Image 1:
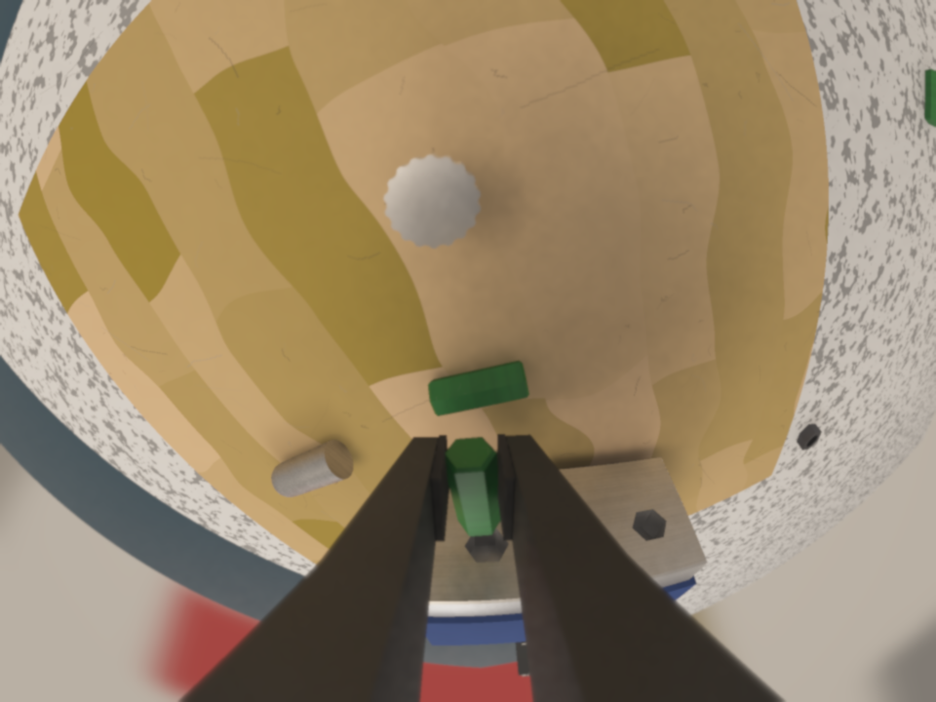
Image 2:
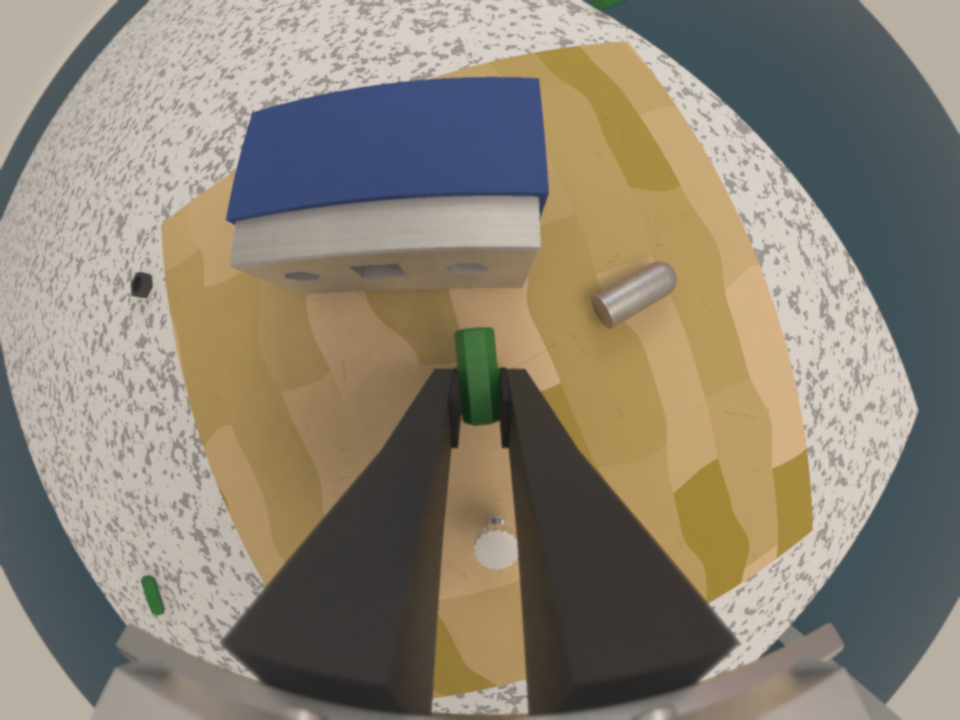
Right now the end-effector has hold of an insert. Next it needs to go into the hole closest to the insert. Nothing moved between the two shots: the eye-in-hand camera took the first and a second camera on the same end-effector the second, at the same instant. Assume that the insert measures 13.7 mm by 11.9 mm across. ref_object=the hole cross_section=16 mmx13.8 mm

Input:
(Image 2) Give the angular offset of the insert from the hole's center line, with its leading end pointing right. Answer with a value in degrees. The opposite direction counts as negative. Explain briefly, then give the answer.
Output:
Leading end at (473, 328)
30 mm back along its center line: (482, 416)
If it were straight, that would be at (473, 417)
The difference has a component of 8.3 px right
At about 2.94 px/mm, that's 8.3 / 2.94 = 2.8 mm
Its rear end leans asin(2.8 / 30) = 5° that way, so its leading end points left
So: -5
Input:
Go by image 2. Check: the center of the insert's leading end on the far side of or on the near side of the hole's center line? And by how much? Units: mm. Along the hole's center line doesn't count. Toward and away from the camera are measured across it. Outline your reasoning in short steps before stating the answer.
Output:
Image 2: leading end at (473, 328), hole at (467, 268)
Image 1: leading end at (480, 520), hole at (486, 545)
Let g be the gap along the axis, d the offset away from image 2's camera, and s the offset to the right in image 2
s ≈ 2.4 mm
In image 2 it looks 20.1 mm out along the axis: 0.97 g + 0.26 d = 20.1
In image 1 it looks 7.7 mm out along the axis: 0.44 g + 0.9 d - 0.05 s = 7.7
Solving: g = 21.2 mm, d = -1.7 mm
So: 1.7 mm to the near side
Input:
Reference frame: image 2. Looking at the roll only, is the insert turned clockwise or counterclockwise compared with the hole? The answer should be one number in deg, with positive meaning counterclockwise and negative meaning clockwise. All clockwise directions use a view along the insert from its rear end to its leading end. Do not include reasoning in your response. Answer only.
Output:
-1
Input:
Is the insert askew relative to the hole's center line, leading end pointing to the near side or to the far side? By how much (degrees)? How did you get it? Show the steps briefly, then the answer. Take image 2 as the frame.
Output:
If it were straight, the insert would be seen about 84° from end-on
It's seen about 86° from end-on
Its rear end leans 86 - 84 = 2° to the far side, so its leading end points to the near side
So: 2° to the near side
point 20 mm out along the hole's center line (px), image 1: (488, 518)
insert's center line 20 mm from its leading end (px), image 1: (473, 482)
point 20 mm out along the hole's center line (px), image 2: (466, 325)
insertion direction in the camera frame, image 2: [0.00, -1.00, 0.02]
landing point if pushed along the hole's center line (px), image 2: (474, 267)
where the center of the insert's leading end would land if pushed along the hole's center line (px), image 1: (479, 549)
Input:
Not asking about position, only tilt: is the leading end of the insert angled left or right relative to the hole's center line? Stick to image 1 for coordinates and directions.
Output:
right
